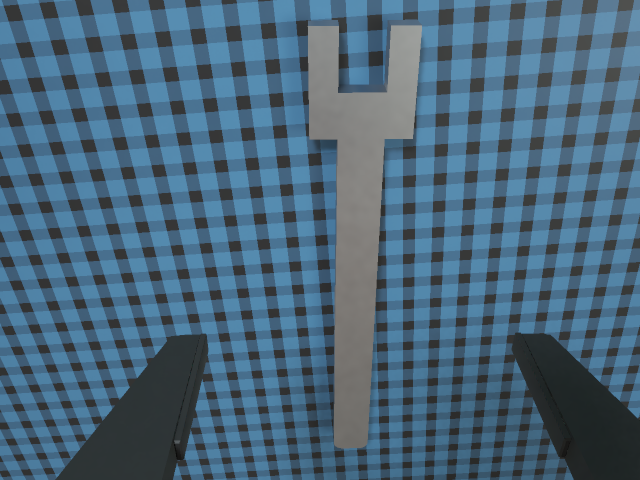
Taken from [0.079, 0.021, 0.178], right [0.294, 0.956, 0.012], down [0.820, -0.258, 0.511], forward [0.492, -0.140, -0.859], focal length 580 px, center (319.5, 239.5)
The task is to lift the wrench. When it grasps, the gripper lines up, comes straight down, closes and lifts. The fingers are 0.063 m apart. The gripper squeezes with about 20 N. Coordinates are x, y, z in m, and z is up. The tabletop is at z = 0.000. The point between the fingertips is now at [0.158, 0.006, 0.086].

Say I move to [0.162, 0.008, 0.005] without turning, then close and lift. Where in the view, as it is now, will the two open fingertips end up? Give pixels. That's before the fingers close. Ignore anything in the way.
[256, 187] and [446, 187]

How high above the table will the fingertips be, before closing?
0.005 m

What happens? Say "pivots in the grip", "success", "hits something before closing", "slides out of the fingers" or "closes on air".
success

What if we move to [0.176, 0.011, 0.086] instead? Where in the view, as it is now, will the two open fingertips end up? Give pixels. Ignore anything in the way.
[260, 399] and [544, 397]

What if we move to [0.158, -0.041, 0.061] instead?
[51, 318] and [299, 318]

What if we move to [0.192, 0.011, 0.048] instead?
[286, 338] and [503, 337]

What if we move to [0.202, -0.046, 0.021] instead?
[147, 346] and [326, 345]
